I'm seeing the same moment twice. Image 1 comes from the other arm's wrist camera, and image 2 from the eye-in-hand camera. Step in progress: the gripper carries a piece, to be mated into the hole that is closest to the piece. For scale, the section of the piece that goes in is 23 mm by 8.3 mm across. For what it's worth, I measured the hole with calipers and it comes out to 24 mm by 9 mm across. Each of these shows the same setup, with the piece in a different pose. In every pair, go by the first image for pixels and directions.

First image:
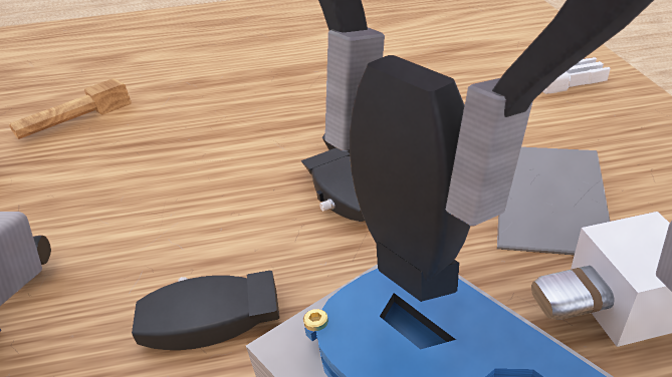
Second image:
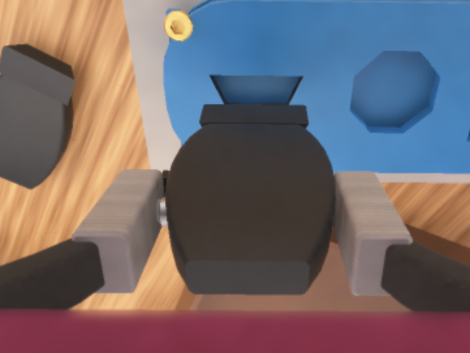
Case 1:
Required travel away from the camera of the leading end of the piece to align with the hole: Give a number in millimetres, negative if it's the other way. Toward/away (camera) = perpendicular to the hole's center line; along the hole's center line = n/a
0
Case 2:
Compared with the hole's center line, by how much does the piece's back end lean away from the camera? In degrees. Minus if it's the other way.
0.0

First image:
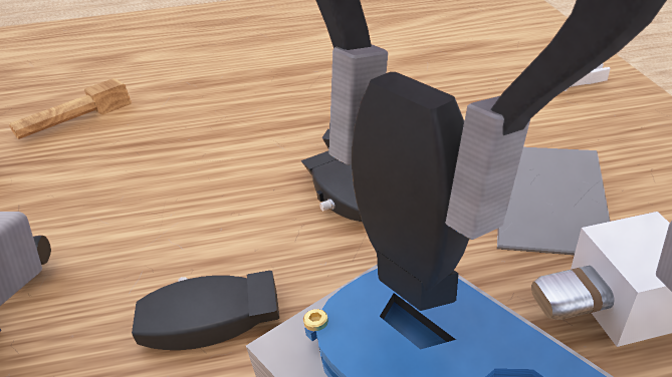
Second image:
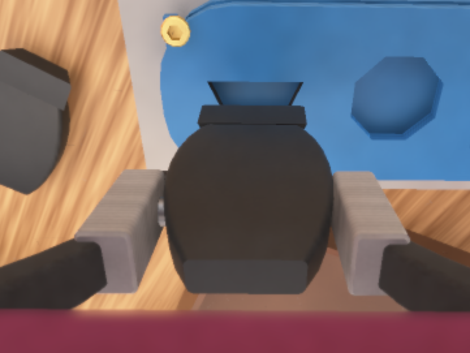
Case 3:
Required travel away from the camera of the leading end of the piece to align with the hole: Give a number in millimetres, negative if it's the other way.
0
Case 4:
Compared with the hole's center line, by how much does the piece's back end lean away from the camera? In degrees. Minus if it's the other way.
0.2
